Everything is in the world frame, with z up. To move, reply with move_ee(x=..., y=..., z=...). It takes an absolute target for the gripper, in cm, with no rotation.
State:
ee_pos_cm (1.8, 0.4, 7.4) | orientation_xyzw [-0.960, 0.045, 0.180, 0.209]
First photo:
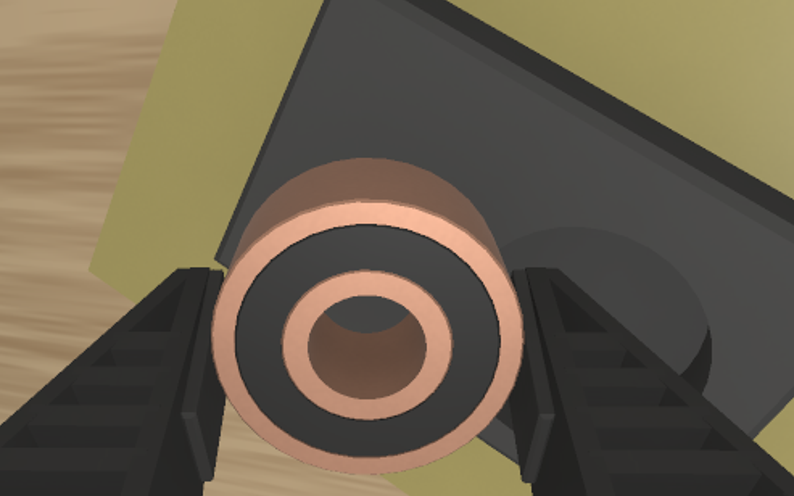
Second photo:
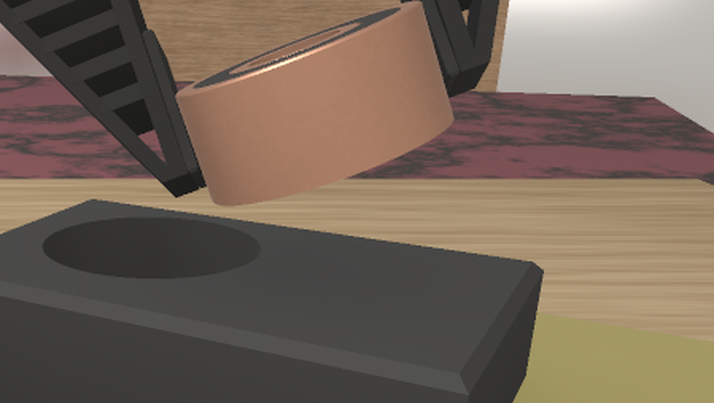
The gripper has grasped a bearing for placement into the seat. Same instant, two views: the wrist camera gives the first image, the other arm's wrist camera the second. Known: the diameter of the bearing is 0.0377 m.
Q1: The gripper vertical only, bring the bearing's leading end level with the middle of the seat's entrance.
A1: move_ee(x=1.8, y=0.4, z=5.6)
